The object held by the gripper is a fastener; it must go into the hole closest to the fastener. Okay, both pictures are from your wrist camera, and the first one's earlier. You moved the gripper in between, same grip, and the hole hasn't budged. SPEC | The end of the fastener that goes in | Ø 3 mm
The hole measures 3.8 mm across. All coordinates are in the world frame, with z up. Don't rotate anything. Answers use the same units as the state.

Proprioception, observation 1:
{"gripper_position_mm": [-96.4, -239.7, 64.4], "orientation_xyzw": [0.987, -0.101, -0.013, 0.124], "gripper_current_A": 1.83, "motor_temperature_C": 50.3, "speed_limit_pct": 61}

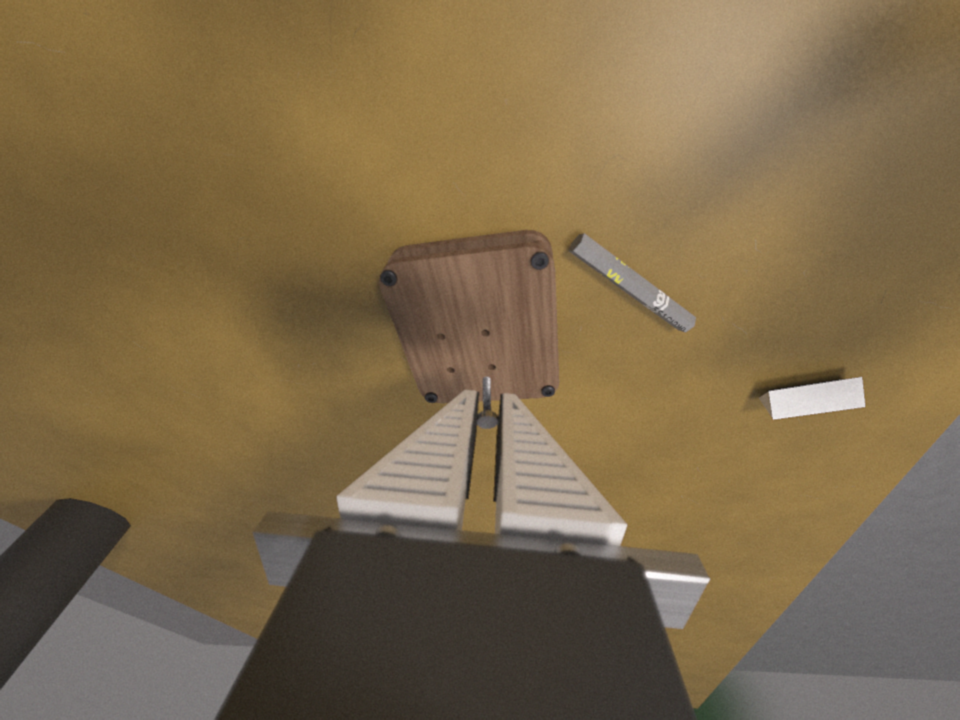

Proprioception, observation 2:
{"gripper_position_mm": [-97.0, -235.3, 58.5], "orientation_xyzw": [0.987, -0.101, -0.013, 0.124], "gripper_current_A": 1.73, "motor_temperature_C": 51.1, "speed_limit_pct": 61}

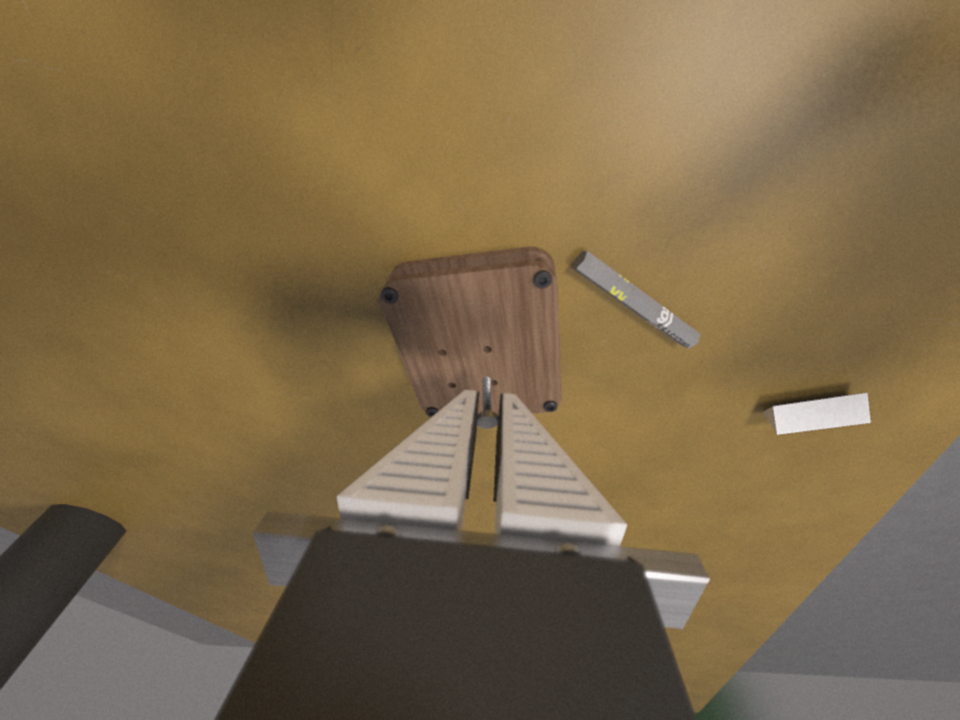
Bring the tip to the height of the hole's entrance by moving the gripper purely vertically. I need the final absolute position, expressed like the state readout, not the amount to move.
[-97.0, -235.3, 34.5]
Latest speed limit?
61%
